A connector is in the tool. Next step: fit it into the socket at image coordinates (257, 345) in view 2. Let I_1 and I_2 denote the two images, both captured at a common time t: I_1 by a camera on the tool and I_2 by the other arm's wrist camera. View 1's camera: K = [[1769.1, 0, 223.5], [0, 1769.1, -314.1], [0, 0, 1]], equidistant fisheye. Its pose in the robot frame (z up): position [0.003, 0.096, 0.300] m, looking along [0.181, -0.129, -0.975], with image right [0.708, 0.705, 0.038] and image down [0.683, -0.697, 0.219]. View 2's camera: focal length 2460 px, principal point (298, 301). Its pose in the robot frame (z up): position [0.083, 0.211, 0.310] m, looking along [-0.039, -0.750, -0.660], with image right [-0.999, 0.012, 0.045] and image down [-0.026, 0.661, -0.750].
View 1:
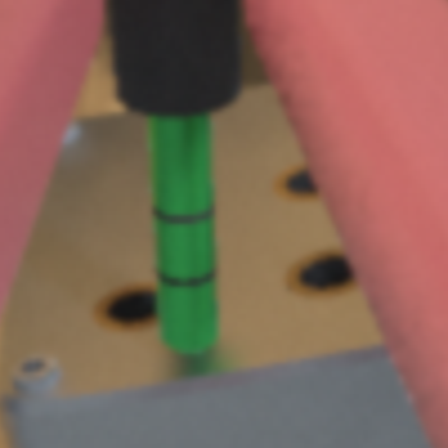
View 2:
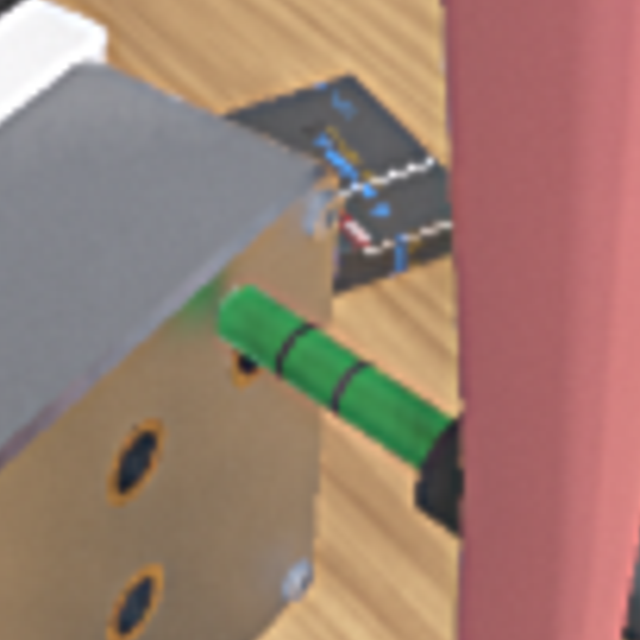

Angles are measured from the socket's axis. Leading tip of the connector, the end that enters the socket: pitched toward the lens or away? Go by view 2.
Away
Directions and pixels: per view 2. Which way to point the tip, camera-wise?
Toward the camera.
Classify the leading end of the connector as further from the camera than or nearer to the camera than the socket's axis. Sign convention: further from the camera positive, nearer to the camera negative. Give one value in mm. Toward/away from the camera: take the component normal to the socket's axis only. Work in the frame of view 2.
-11
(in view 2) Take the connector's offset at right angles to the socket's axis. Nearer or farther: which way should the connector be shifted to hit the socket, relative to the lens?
Farther
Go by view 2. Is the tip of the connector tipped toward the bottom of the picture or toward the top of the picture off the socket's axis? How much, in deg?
7° up
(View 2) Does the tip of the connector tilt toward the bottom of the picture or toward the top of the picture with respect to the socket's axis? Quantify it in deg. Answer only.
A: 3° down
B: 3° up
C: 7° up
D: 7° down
C
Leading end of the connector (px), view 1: (189, 342)
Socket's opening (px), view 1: (136, 306)
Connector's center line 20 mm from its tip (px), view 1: (182, 178)
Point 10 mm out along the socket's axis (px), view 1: (118, 231)
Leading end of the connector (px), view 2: (231, 308)
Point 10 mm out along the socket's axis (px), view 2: (335, 384)
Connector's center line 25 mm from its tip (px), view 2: (416, 431)
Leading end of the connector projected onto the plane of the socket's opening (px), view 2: (227, 306)
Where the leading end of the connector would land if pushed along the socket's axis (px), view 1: (190, 346)
